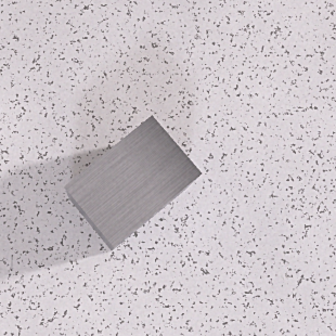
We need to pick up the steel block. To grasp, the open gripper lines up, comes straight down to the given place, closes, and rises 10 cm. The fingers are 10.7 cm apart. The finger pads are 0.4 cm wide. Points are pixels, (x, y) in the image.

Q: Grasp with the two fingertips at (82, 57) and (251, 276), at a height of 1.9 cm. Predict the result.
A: It's held firmly, and lifts cleanly.
